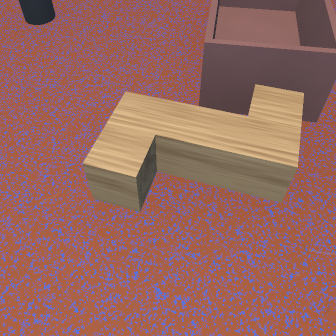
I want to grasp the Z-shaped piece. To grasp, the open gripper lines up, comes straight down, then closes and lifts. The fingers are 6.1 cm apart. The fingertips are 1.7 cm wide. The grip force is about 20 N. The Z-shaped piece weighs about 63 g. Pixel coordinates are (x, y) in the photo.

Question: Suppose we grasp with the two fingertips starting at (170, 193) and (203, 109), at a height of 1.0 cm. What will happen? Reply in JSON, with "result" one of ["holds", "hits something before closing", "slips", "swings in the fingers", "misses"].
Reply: {"result": "holds"}
